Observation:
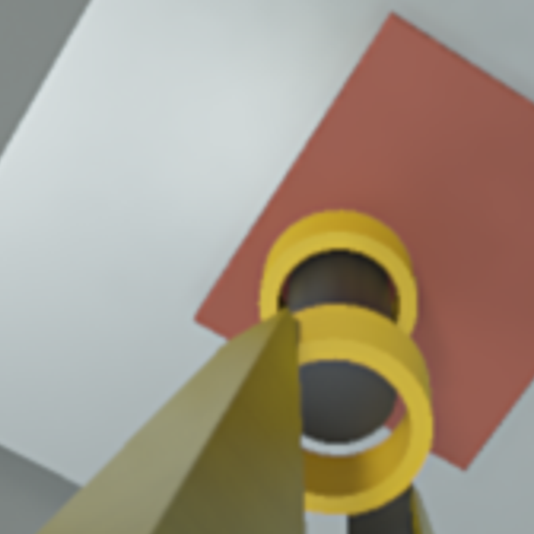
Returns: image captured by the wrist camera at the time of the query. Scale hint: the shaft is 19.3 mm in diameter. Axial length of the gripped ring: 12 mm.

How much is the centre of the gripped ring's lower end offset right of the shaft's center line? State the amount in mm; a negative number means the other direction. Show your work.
Leading end at (337, 389), shaft at (337, 392)
Gap along the axis ≈ 0.7 mm
Pushed straight on, it lands at (337, 387)
Its miss has a component of 0.4 px left
Scale that way ≈ 6.27 px/mm
Offset = 0.4 / 6.27 = 0.1 mm
=> -0.1
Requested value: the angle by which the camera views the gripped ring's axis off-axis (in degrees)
28
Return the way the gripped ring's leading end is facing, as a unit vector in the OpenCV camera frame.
[-0.01, -0.31, 0.95]
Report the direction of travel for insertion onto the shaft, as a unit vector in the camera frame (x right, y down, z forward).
[-0.05, -0.31, 0.95]
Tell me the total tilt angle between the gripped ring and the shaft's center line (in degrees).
2
